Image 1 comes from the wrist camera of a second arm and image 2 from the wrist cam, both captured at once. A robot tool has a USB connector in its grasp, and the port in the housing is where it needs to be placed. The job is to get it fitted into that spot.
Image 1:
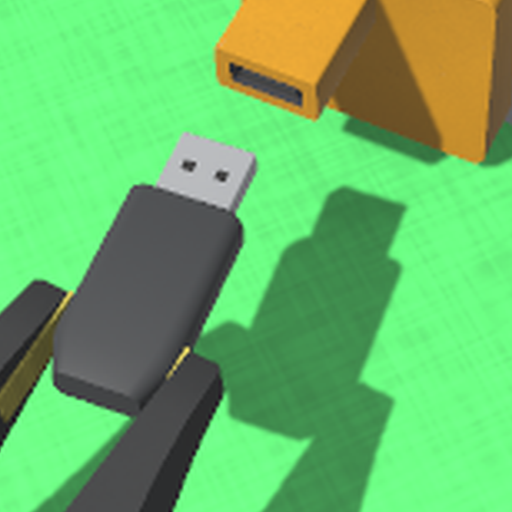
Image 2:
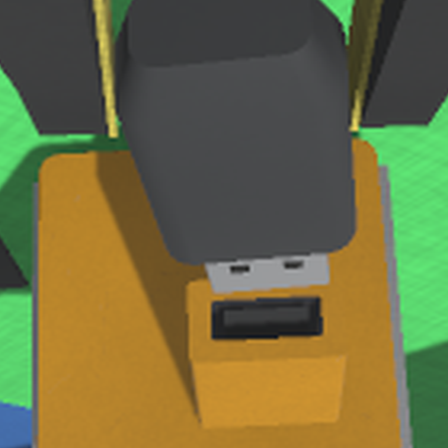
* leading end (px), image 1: (220, 149)
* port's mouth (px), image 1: (265, 84)
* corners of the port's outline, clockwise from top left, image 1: (229, 61), (301, 89), (302, 107), (231, 80)
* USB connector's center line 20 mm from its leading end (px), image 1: (167, 255)
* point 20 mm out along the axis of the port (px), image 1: (205, 183)
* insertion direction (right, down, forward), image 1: [0.42, -0.74, 0.52]
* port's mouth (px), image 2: (266, 318)
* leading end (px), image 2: (270, 269)
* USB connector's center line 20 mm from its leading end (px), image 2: (251, 177)
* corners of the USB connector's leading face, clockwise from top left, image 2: (211, 254), (327, 244), (330, 284), (213, 294)
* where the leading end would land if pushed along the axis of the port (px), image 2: (270, 325)
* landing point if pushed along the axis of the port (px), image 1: (263, 80)

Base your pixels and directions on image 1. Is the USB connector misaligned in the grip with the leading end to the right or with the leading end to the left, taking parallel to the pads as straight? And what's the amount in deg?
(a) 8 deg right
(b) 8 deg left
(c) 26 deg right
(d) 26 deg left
b

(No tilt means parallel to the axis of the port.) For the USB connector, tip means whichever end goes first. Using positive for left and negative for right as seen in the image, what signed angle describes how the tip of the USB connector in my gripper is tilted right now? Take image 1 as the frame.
4°

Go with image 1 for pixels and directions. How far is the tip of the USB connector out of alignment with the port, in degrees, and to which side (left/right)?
4 degrees, left

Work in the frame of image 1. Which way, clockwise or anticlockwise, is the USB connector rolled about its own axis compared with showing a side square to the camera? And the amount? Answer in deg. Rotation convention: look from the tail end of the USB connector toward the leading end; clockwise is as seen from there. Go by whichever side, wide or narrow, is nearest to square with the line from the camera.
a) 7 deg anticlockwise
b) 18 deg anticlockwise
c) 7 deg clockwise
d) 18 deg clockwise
b

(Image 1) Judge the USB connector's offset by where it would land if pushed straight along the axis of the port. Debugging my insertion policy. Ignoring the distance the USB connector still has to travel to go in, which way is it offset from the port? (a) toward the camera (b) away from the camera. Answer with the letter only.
a

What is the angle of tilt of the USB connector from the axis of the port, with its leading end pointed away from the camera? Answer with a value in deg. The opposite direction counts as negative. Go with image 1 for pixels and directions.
+3

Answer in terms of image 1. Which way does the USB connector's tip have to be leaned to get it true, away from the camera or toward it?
Toward

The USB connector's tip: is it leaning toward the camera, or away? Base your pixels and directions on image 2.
away

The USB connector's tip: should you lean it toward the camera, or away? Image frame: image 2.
toward

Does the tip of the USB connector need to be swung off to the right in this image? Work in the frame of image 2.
No.

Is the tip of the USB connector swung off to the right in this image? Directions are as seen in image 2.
Yes.
